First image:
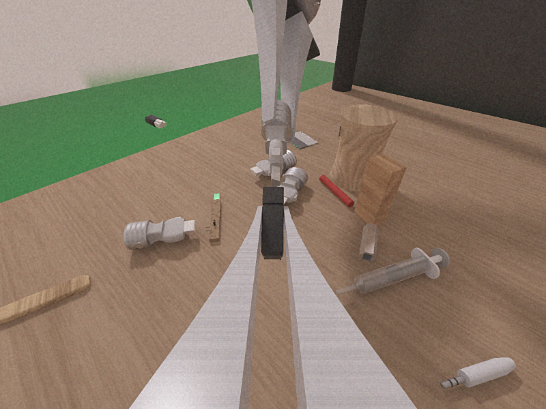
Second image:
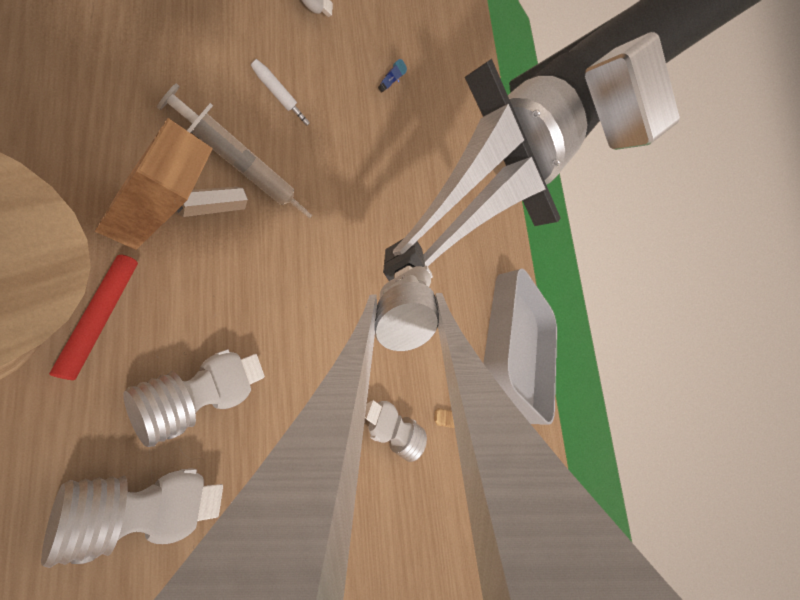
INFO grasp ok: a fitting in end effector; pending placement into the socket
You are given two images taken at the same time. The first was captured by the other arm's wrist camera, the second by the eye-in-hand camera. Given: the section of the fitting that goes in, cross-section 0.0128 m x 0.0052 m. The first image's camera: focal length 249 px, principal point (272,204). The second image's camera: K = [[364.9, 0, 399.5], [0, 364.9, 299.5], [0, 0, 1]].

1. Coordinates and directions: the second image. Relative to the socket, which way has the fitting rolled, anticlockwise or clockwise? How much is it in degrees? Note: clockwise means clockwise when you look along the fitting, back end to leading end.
0°
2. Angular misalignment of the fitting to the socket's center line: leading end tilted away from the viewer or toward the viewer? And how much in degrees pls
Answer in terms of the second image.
0°
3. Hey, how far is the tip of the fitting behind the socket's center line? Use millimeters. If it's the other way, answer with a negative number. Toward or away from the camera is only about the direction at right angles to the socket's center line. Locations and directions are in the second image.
-1
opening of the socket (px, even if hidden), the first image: (273,193)
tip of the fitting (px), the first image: (275,183)
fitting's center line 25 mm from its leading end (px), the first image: (276,148)
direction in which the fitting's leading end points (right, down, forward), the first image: [-0.01, 0.94, -0.34]
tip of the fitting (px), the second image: (404,273)
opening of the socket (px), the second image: (404,271)
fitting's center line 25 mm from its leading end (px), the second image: (405,294)
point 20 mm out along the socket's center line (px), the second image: (405,287)
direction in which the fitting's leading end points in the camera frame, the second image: [0.00, -0.43, 0.90]
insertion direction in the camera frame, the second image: [-0.01, -0.43, 0.90]
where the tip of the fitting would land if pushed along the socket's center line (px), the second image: (404,269)
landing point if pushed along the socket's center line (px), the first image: (275,192)
